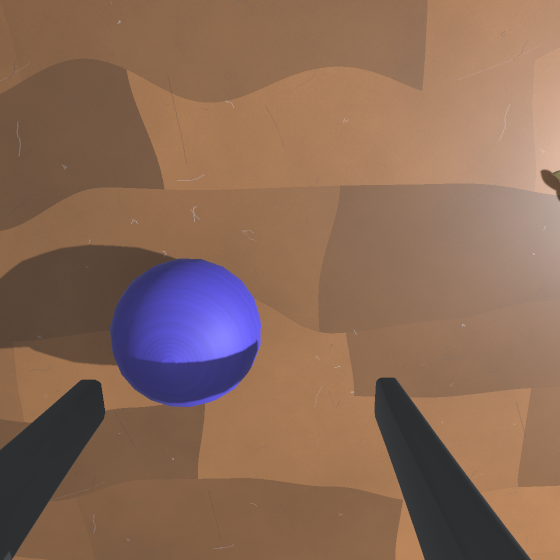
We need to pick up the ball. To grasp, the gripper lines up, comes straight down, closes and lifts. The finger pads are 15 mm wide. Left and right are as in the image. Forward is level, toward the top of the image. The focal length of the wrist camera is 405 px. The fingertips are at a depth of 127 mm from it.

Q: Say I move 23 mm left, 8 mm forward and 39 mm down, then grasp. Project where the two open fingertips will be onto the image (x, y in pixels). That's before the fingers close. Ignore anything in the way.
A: (83, 327) and (296, 326)

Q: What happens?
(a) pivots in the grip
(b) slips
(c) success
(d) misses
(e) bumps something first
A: c

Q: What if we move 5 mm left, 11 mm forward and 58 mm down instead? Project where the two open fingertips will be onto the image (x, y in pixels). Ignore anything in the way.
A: (143, 303) and (335, 302)

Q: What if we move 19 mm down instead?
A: (126, 368) and (363, 366)
